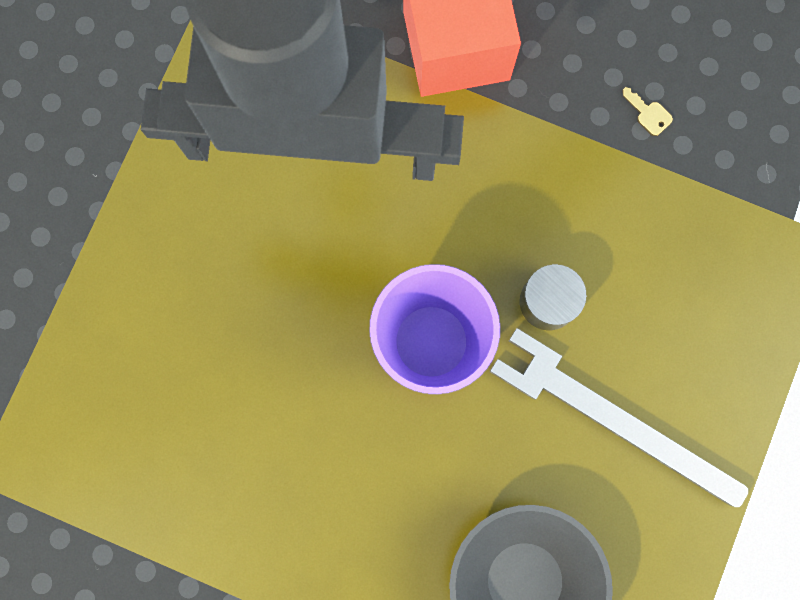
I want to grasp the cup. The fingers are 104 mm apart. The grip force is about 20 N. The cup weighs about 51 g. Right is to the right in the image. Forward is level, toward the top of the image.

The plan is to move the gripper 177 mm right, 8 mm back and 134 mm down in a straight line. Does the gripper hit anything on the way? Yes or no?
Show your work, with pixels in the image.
Path of the gripper's tip: [311, 153] to [606, 226]
Height above the table: 146 mm to 12 mm
Nothing is in the way.
Answer: No
